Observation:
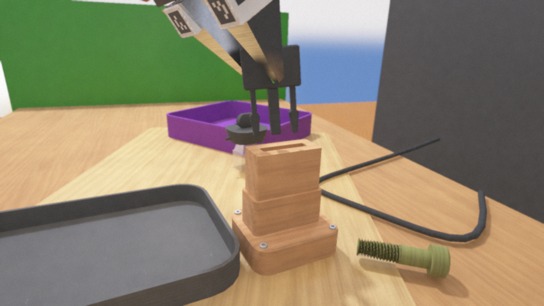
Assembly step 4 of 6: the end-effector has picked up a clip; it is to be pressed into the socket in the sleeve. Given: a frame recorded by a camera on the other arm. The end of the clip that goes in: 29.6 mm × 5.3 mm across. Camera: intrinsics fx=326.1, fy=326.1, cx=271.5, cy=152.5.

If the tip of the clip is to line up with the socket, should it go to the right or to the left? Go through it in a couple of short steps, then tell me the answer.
Tip at (275, 133), socket at (283, 147)
Gap along the axis ≈ 9.3 mm
Pushed straight in, it lands at (275, 148)
Its miss has a component of 8.5 px to the left
Scale that way ≈ 1.61 px/mm
Offset = 8.5 / 1.61 = 5.3 mm
=> Right

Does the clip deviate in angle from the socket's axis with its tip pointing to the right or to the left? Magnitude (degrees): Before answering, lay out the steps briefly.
Tip at (275, 133)
20 mm back along its center line: (273, 100)
If it were straight, that would be at (276, 101)
The difference has a component of 3.4 px to the left
At about 1.69 px/mm, that's 3.4 / 1.69 = 2.0 mm
Its rear end leans asin(2.0 / 20) = 6° that way, so its tip points to the right
=> Right, 6°

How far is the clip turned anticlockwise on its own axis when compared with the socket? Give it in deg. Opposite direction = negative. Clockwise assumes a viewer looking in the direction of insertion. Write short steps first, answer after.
Across its tip, its midline runs from (253, 136) to (297, 131)
Matched to the socket, that would run from (255, 137) to (294, 130)
So it's rolled about 17° clockwise
=> -17

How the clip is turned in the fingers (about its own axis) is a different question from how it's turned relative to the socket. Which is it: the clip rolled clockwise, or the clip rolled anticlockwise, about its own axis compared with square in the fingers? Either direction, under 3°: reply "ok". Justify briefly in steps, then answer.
Across its tip, its midline runs from (253, 136) to (297, 131)
Square in the fingers, that would run from (258, 138) to (291, 129)
So it's rolled about 32° clockwise
=> Clockwise

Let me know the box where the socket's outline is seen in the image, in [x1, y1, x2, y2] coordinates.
[259, 142, 307, 151]

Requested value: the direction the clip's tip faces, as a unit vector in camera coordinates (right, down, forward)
[0.07, 0.96, 0.28]

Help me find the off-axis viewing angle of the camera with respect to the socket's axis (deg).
72°

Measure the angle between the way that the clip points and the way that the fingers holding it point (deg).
31°
